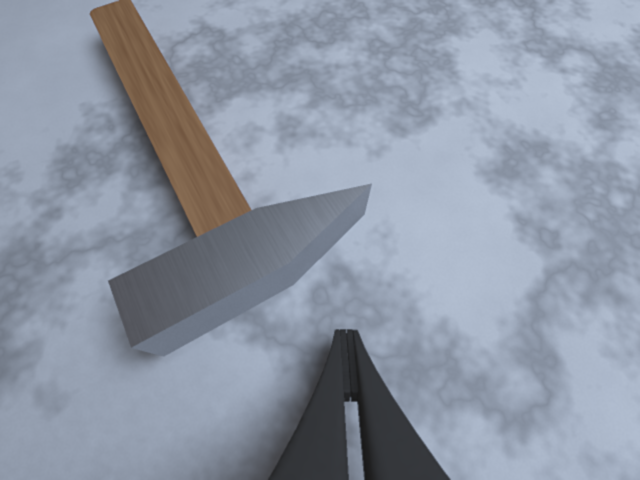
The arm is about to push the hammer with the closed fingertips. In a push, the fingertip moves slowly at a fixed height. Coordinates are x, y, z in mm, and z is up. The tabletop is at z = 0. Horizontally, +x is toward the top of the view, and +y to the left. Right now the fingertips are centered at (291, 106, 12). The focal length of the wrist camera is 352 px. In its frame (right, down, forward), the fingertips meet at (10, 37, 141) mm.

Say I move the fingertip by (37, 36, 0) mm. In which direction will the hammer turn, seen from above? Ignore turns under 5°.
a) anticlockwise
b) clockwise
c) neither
a

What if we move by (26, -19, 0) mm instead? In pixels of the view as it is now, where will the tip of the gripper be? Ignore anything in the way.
(387, 272)

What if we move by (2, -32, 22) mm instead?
(443, 317)
